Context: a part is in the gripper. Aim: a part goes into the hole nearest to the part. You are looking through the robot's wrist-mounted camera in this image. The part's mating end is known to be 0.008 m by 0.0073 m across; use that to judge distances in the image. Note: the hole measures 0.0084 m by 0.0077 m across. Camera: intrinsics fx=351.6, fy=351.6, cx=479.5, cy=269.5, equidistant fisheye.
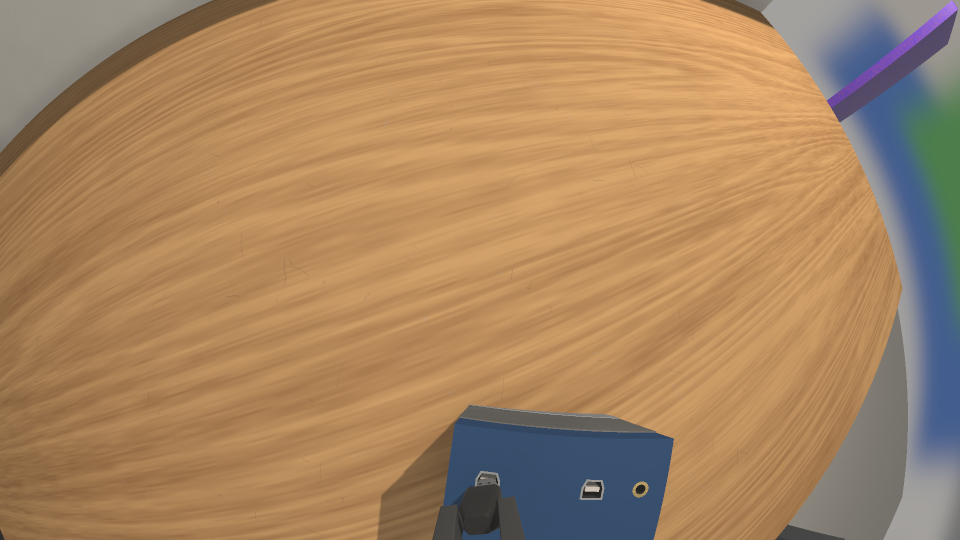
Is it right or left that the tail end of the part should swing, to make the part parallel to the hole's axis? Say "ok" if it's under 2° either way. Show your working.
Tip at (487, 486)
30 mm back along its center line: (479, 519)
If it were straight, that would be at (484, 513)
The difference has a component of 4.7 px left
At about 3.12 px/mm, that's 4.7 / 3.12 = 1.5 mm
Its tail end leans asin(1.5 / 30) = 3° that way, so its tip points right
=> Right
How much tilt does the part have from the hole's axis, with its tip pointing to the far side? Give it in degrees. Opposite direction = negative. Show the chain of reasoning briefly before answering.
If it were straight, the part would be seen about 19° from end-on
It's seen about 23° from end-on
Its tail end leans 23 - 19 = 4° to the far side, so its tip points to the near side
=> -4
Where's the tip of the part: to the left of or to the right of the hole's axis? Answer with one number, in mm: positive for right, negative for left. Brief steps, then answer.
Tip at (487, 486), hole at (487, 482)
Gap along the axis ≈ 5.0 mm
Pushed straight in, it lands at (488, 482)
Its miss has a component of 0.4 px right
Scale that way ≈ 2.41 px/mm
Offset = 0.4 / 2.41 = 0.2 mm
=> 0.2
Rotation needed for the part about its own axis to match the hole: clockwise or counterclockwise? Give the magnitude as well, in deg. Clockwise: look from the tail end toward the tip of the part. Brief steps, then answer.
Across its tip, its midline runs from (477, 487) to (497, 484)
Matched to the hole, that would run from (477, 484) to (497, 487)
So it's rolled about 18° counterclockwise
=> Clockwise, 18°
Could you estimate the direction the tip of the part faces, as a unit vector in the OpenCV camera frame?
[0.11, 0.21, 0.97]
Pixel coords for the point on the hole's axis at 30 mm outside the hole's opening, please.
(484, 508)
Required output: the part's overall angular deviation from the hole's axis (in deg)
5°
